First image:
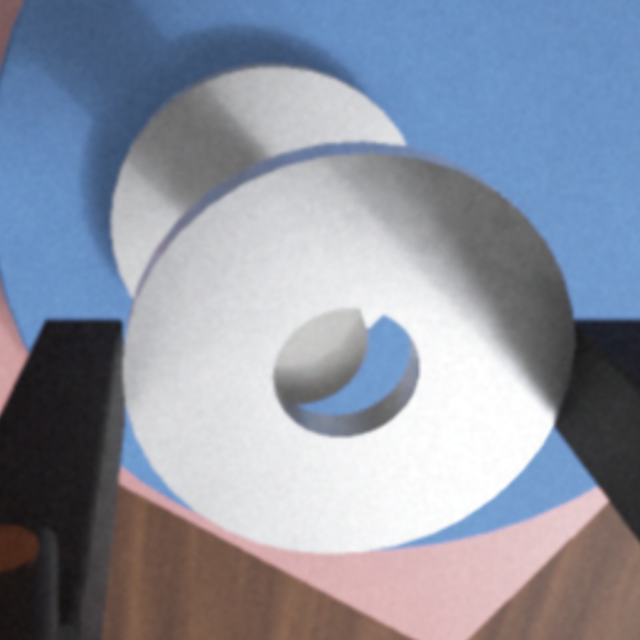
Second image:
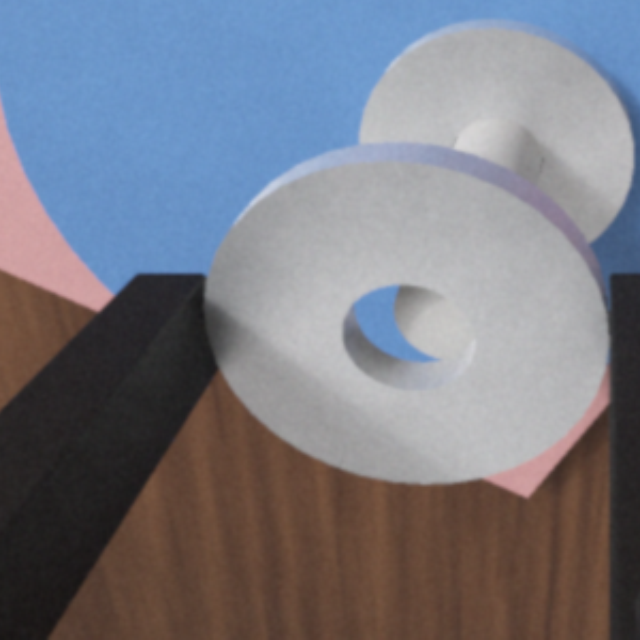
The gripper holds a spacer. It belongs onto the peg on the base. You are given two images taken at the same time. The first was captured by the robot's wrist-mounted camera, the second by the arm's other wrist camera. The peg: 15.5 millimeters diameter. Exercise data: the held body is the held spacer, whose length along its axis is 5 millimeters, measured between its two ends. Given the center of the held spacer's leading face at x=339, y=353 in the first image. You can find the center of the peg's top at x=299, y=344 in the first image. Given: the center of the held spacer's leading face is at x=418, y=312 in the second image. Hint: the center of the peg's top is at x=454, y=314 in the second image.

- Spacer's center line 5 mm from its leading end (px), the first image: x=346, y=374
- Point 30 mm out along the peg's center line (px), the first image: x=342, y=499
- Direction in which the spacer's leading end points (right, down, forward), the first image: [0.00, -0.45, 0.89]
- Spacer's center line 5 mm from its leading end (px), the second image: x=409, y=338
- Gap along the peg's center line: 0.6 mm
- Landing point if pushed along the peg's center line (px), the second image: x=419, y=309
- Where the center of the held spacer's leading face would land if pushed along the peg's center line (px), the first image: x=338, y=351
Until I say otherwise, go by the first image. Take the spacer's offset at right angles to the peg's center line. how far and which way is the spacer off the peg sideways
3.9 mm right
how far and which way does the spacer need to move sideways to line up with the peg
3.9 mm left
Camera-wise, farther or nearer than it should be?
Farther
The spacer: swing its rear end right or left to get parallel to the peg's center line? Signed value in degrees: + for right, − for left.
0
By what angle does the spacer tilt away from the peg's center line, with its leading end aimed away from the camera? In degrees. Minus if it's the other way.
-1
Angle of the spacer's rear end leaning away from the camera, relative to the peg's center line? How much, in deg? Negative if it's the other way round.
1
